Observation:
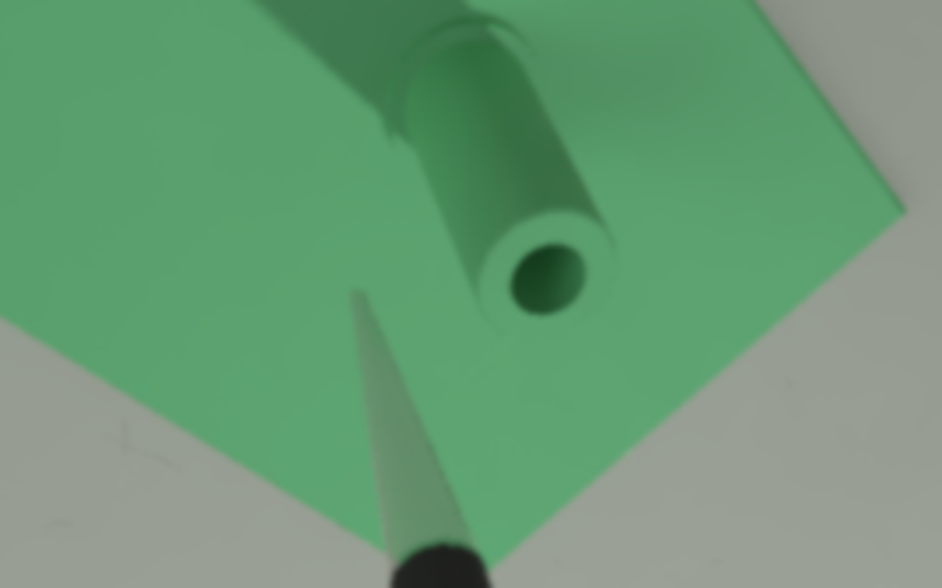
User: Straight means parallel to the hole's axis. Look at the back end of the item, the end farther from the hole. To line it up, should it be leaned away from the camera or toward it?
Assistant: Toward it
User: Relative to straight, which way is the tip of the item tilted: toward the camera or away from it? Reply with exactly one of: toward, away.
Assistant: toward
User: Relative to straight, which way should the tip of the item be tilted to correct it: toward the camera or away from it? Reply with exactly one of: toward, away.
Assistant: away
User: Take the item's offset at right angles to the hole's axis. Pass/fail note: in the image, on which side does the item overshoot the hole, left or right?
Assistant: Left
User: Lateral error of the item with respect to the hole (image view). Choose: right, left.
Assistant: Left
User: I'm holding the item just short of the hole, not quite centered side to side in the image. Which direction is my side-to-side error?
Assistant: Leftward.
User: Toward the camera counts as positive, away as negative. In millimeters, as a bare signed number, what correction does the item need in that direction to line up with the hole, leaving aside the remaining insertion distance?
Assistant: -14.6
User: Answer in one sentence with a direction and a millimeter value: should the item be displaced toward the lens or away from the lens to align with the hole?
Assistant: It should be displaced 14.6 mm away from the lens.
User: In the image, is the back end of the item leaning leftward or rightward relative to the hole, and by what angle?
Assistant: Leftward, 2°
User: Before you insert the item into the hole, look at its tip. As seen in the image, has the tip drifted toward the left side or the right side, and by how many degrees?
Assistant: The right side, 2 degrees
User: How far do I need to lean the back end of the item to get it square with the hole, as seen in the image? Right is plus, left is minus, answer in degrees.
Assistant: 2°
